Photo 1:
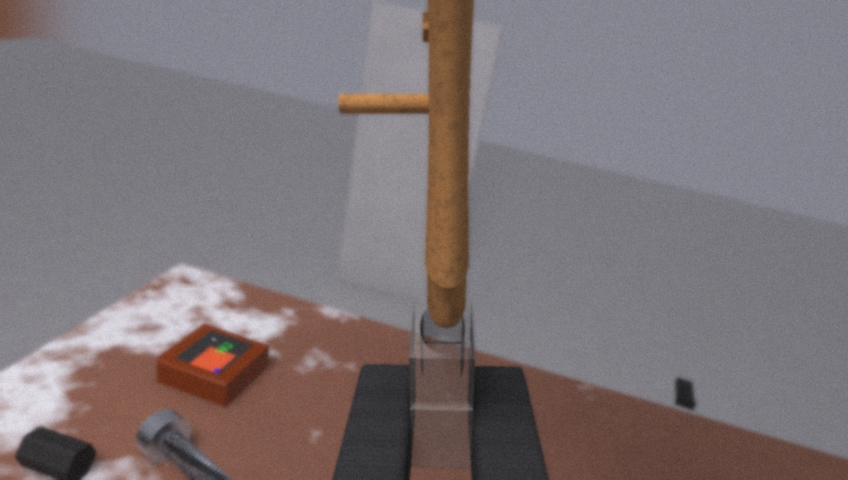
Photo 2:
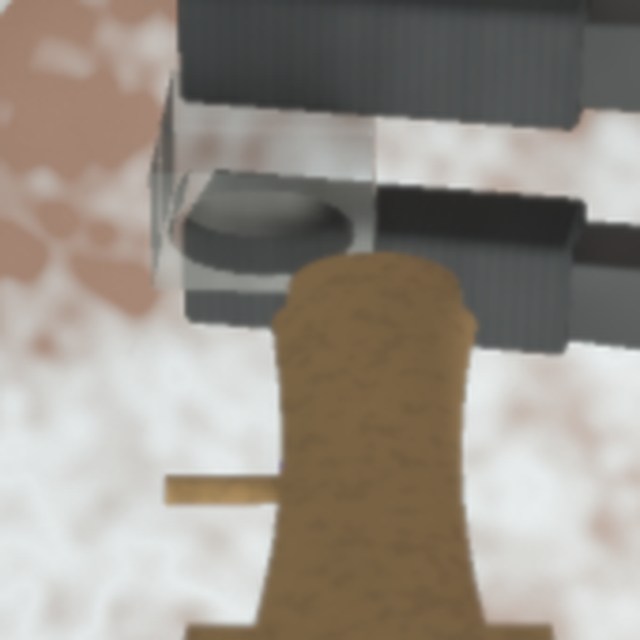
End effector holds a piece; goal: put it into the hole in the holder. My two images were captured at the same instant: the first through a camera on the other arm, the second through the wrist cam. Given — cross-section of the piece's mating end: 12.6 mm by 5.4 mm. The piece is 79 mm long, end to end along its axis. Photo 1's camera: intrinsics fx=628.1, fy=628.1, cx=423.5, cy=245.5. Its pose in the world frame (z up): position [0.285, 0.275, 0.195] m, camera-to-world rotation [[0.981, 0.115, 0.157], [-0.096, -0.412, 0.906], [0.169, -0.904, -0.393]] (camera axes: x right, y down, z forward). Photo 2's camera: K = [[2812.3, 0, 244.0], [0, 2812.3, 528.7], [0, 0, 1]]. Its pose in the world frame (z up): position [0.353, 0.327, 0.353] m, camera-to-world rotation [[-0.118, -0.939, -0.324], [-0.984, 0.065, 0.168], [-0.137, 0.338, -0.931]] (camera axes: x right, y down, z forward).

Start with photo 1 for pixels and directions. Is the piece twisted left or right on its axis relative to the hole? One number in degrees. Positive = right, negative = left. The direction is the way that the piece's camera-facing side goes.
+0.9
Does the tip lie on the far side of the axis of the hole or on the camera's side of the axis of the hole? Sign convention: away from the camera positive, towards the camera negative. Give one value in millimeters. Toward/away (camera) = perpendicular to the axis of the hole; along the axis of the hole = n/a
-8.8
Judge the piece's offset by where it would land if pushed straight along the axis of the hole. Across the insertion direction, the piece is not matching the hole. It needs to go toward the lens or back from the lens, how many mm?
Back from the lens, 8.8 mm.
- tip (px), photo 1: (446, 303)
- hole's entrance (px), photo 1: (442, 325)
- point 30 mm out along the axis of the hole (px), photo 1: (444, 143)
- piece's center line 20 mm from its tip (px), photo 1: (448, 168)
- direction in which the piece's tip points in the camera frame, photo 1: [0.00, 0.88, 0.48]
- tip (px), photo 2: (373, 283)
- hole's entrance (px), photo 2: (261, 233)
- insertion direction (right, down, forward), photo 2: [0.06, -0.50, 0.87]
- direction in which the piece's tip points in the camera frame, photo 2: [0.05, -0.50, 0.87]
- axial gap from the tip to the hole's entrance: 9.9 mm
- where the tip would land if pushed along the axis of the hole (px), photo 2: (376, 229)
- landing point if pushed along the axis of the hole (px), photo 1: (445, 360)
